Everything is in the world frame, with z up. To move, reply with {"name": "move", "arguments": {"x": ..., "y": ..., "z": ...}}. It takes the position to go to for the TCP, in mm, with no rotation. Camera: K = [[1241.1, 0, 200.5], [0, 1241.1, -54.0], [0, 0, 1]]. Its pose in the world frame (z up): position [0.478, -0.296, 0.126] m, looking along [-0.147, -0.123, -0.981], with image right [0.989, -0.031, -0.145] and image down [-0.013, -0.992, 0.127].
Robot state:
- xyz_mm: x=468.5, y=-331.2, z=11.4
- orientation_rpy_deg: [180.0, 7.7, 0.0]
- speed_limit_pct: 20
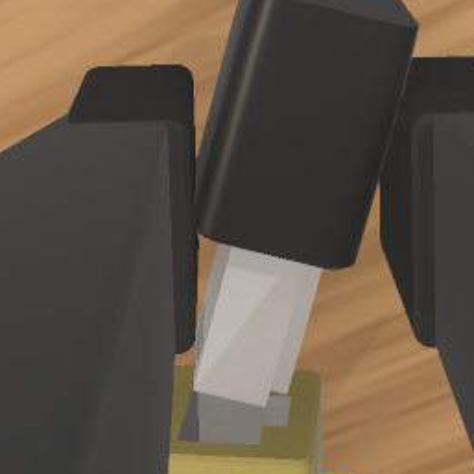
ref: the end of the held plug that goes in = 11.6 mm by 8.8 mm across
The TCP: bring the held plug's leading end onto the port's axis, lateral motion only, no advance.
{"name": "move", "arguments": {"x": 468.4, "y": -331.2, "z": 12.5}}
